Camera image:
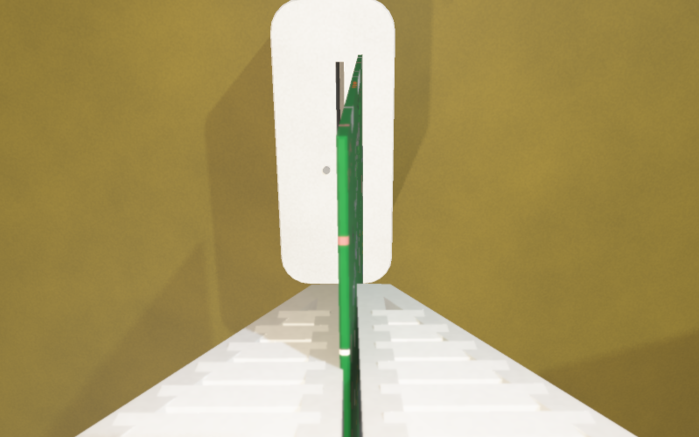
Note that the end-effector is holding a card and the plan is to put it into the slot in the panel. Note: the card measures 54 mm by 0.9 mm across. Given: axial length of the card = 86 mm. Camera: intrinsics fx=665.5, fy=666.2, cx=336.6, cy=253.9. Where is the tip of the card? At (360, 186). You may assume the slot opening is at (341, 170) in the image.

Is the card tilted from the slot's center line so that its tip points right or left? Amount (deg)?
Right, 1 deg
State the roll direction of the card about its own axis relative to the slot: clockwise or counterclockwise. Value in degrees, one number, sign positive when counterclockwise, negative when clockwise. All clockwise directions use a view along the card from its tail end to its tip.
0
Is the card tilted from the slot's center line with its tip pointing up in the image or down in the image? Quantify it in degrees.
0 deg
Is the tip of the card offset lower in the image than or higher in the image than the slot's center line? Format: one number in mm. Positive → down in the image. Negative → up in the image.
-4.8
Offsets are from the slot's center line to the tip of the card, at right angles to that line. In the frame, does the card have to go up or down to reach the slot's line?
It has to go down in the frame.
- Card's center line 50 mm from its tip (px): (355, 276)
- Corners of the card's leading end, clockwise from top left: (358, 61), (362, 61), (363, 295), (359, 295)
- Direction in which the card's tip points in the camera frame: [0.05, -0.36, 0.93]
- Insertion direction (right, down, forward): [0.03, -0.35, 0.93]
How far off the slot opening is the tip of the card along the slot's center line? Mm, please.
Can't tell exactly from nearly end-on: about 29 to 48 mm. A look from the side would help.
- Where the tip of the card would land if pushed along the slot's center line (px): (360, 152)
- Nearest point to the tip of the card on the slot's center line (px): (337, 207)
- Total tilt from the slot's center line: 1 deg
